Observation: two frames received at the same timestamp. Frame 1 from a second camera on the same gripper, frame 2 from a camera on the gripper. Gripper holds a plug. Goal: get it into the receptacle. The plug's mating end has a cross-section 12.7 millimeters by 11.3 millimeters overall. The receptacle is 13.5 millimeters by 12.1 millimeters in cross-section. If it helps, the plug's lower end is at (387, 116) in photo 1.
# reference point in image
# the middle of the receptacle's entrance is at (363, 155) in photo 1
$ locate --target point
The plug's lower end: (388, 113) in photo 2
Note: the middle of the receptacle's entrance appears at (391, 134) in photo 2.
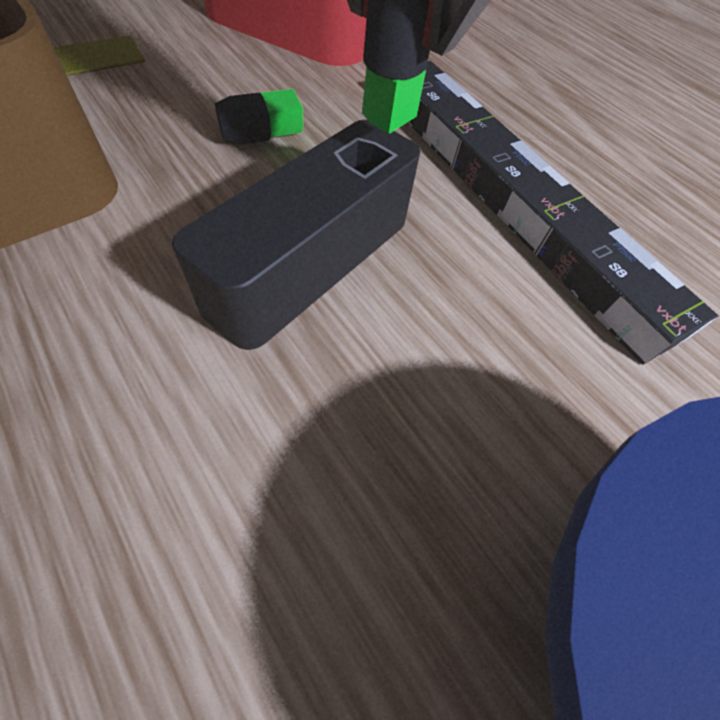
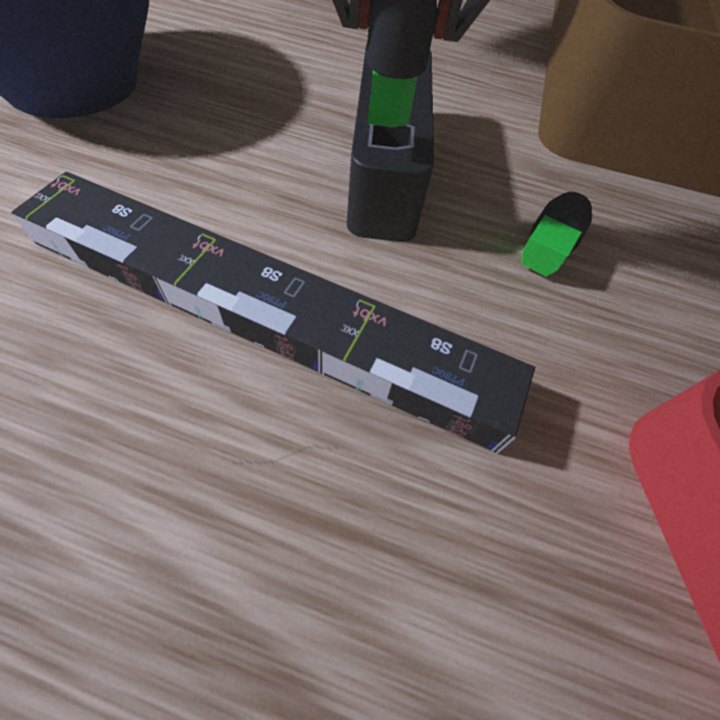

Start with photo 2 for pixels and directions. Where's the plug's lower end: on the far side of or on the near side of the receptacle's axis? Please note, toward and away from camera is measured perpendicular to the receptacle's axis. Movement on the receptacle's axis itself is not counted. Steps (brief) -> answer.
Photo 2: tip at (388, 113), receptacle at (391, 134)
Photo 1: tip at (387, 116), receptacle at (363, 155)
Let g be the gap along the axis, d the offset away from photo 2's camera, and s the offset to the right in photo 2
s ≈ -1.7 mm
In photo 2 it looks 5.0 mm out along the axis: 0.85 g + 0.52 d = 5.0
In photo 1 it looks 10.5 mm out along the axis: 0.83 g - 0.44 d + 0.35 s = 10.5
Solving: g = 9.9 mm, d = -6.6 mm
Answer: Near side

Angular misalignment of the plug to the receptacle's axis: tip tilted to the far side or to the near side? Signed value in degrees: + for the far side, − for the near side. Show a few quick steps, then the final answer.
If it were straight, the plug would be seen about 61° from end-on
It's seen about 59° from end-on
Its back end leans 61 - 59 = 2° to the near side, so its tip points to the far side
Answer: 2

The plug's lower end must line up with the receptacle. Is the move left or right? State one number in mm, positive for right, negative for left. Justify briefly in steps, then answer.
Tip at (388, 113), receptacle at (391, 134)
Gap along the axis ≈ 9.9 mm
Pushed straight in, it lands at (384, 146)
Its miss has a component of 5.6 px left
Scale that way ≈ 3.25 px/mm
Offset = 5.6 / 3.25 = 1.7 mm
Answer: 1.7

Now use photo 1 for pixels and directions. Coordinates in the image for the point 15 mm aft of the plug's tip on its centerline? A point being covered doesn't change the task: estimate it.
(395, 57)

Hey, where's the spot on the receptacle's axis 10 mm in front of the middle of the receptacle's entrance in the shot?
(366, 122)

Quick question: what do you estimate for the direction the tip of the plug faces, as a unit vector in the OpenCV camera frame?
[-0.09, 0.51, 0.85]

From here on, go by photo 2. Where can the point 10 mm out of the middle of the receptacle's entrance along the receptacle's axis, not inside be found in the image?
(396, 101)

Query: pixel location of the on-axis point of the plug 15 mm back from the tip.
(397, 55)

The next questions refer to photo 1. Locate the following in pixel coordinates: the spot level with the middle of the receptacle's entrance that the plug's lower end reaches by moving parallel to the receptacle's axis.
(382, 149)
